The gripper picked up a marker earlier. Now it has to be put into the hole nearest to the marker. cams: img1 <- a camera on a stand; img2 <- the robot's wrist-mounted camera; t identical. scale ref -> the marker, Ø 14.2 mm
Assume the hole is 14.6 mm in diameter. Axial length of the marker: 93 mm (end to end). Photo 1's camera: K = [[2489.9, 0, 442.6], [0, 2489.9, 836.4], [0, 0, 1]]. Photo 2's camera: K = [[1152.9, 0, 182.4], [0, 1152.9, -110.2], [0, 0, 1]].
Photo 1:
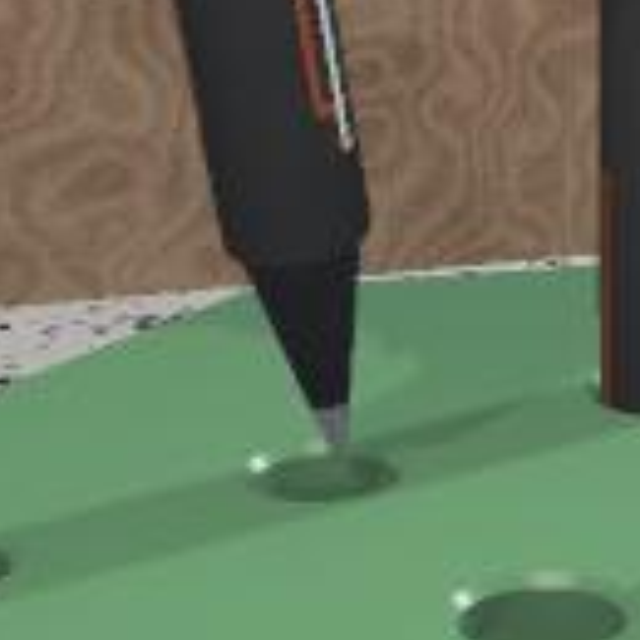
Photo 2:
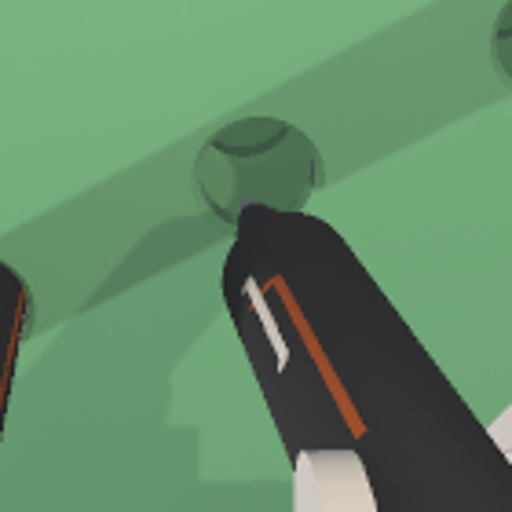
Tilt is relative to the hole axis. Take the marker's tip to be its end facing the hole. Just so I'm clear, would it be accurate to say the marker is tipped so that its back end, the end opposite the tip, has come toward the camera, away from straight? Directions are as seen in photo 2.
Yes
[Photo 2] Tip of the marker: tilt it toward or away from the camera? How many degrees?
Toward, 6°
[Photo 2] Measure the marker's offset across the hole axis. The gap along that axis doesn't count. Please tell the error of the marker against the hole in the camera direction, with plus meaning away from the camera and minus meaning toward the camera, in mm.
+2 mm
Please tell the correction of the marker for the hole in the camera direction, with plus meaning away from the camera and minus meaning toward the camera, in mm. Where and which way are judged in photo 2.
-2 mm
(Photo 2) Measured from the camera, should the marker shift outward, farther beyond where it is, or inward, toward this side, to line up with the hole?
Inward
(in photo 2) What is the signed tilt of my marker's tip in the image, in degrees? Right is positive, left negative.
-8°
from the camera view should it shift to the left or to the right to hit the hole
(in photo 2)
to the right
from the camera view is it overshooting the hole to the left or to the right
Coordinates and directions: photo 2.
to the left
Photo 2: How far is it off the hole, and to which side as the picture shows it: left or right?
2 mm to the left
